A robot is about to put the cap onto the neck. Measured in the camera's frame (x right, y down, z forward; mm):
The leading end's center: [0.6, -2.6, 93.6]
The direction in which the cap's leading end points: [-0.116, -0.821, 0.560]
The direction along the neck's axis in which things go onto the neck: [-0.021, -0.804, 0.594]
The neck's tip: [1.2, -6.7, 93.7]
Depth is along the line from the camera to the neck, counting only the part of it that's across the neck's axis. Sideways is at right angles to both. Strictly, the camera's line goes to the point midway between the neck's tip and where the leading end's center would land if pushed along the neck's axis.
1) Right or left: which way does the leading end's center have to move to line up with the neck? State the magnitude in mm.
right, 1 mm

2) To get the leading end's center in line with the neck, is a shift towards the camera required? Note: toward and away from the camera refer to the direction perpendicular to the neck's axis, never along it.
yes

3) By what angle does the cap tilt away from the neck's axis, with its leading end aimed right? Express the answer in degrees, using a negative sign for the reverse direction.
-5

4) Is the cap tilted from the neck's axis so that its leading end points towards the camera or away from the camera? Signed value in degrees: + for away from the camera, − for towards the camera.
-2
